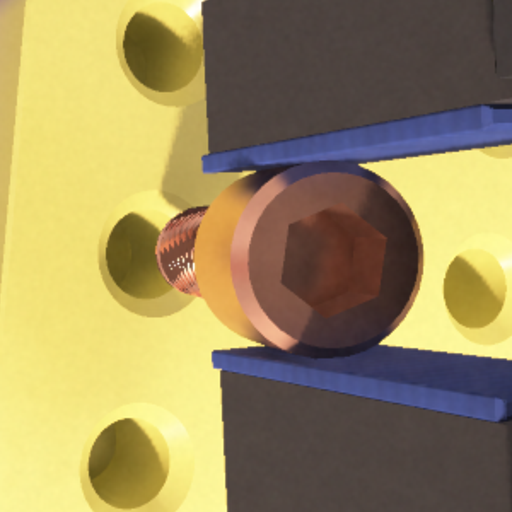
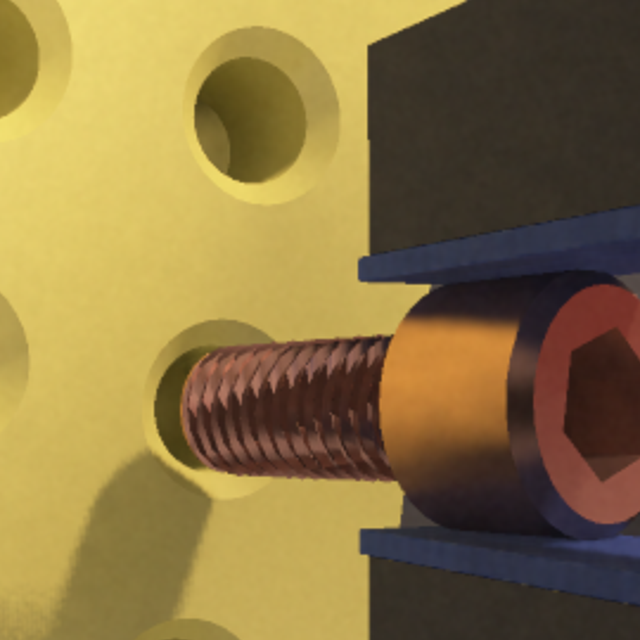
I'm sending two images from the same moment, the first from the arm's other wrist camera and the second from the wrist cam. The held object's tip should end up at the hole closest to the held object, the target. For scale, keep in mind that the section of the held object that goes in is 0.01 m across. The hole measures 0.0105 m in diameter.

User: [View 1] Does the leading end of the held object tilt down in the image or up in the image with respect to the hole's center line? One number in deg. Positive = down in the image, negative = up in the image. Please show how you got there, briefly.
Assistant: Leading end at (198, 251)
30 mm back along its center line: (323, 259)
If it were straight, that would be at (405, 249)
The difference has a component of 9.7 px down in the image
At about 12.64 px/mm, that's 9.7 / 12.64 = 0.8 mm
Its tail end leans asin(0.8 / 30) = 2° that way, so its leading end points up in the image
Answer: -2
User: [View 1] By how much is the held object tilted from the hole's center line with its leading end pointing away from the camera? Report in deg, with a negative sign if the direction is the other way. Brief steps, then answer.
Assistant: Leading end at (198, 251)
30 mm back along its center line: (323, 259)
If it were straight, that would be at (405, 249)
The difference has a component of 74.6 px closer to the camera
At about 10.4 px/mm, that's 74.6 / 10.4 = 7.2 mm
Its tail end leans asin(7.2 / 30) = 14° that way, so its leading end points farther from the camera
Answer: 14
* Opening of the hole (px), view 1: (155, 253)
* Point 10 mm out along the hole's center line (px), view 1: (204, 253)
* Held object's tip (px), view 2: (226, 410)
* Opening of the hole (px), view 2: (224, 409)
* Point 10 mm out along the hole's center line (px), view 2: (289, 409)
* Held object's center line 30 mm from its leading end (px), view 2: (581, 404)
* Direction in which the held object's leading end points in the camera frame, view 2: [-0.53, 0.02, 0.85]
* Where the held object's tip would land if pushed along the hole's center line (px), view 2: (196, 410)
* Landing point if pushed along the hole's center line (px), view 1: (174, 251)
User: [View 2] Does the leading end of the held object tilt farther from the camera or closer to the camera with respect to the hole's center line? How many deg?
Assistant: Closer, 14°
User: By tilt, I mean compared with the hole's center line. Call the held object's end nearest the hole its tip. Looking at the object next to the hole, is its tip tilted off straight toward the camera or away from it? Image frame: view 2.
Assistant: Its tip is tilted off toward the camera.
